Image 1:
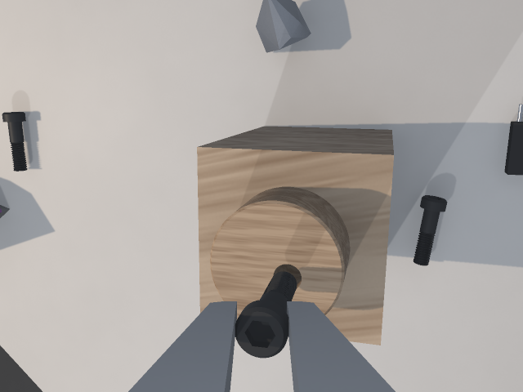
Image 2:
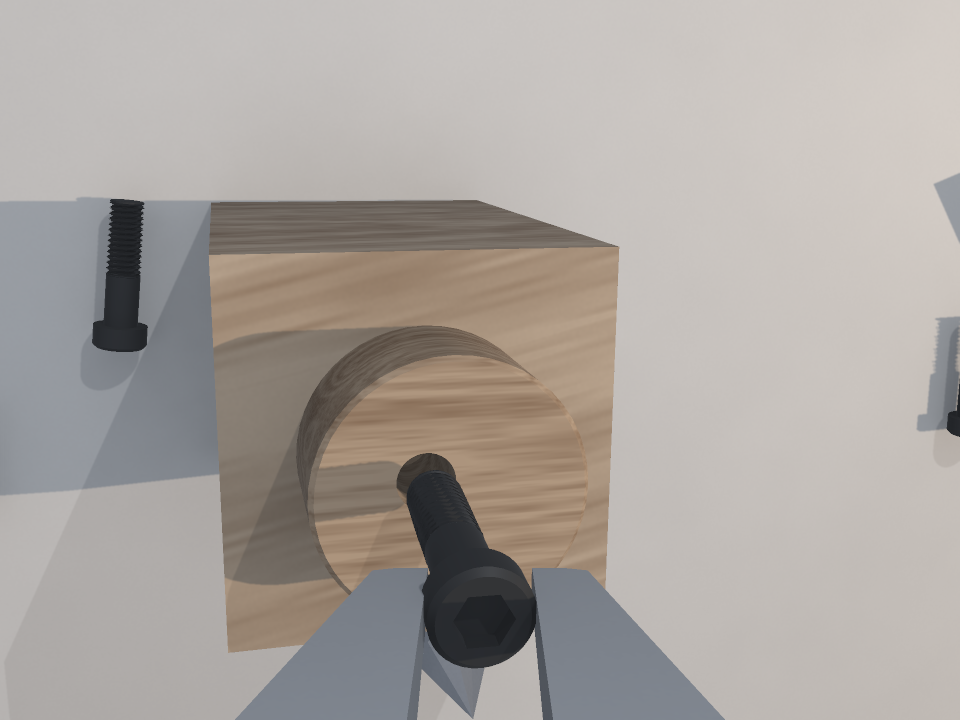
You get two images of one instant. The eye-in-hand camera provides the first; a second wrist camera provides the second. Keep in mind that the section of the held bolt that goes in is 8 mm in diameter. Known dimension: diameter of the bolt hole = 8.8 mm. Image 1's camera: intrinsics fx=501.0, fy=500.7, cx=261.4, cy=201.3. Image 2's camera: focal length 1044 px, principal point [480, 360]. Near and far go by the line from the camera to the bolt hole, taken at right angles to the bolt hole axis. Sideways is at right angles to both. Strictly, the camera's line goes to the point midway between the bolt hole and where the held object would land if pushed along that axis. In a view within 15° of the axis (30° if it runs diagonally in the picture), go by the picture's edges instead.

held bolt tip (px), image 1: [284, 283]
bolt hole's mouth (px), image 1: [287, 277]
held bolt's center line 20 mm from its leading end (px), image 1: [271, 309]
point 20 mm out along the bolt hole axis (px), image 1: [273, 304]
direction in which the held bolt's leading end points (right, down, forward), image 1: [0.20, -0.17, 0.97]
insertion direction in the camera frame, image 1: [0.24, -0.22, 0.95]
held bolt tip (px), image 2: [433, 495]
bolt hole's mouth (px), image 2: [426, 482]
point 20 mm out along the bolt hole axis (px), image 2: [456, 534]
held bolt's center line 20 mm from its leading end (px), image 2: [459, 559]
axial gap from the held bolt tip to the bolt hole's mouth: 5.2 mm
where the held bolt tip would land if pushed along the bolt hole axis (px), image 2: [426, 482]
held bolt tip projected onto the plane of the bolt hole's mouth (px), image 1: [287, 277]

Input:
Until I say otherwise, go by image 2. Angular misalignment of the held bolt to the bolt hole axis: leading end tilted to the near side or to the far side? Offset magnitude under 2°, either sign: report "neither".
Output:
neither

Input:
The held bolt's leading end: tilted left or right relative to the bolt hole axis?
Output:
right

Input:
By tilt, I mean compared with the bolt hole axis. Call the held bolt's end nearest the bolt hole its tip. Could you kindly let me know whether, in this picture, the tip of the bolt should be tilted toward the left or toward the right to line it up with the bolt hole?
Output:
The tip should be tilted toward the left.

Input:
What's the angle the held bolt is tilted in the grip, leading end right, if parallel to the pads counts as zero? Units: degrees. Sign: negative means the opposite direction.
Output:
-11

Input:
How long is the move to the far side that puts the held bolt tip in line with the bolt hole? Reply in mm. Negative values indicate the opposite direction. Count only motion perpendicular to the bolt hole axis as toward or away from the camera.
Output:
-0.1

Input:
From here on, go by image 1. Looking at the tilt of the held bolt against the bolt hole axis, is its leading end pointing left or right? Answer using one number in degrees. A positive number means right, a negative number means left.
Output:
-1

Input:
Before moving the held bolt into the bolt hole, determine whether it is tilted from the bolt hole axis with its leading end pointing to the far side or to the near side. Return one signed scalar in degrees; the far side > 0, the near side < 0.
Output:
4

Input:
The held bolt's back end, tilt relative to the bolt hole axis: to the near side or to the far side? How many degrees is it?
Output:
4° to the near side
